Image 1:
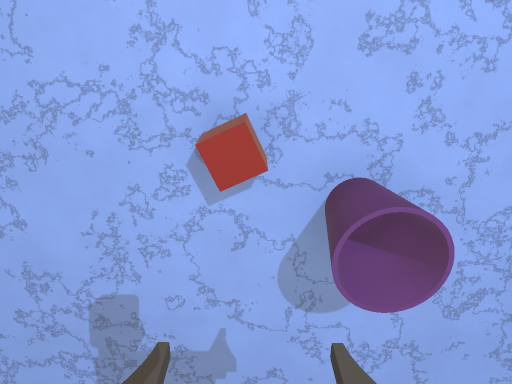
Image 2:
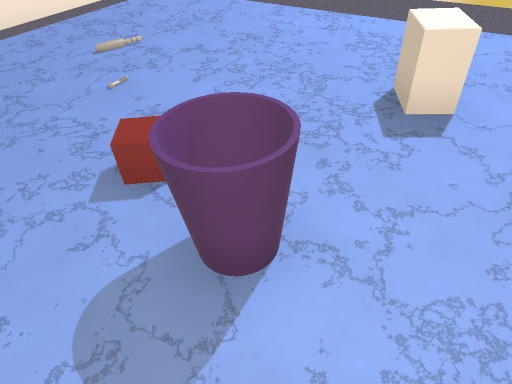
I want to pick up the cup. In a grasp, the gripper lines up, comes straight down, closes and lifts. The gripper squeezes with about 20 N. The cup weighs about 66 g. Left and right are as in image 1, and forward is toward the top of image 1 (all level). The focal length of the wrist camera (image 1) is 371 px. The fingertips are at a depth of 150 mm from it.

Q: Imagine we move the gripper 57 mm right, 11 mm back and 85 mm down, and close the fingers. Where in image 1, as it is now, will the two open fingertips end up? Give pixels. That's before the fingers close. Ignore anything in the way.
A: [290, 261] and [393, 261]

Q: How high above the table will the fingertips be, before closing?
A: 95 mm

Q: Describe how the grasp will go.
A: The fingers miss it, and close on air.
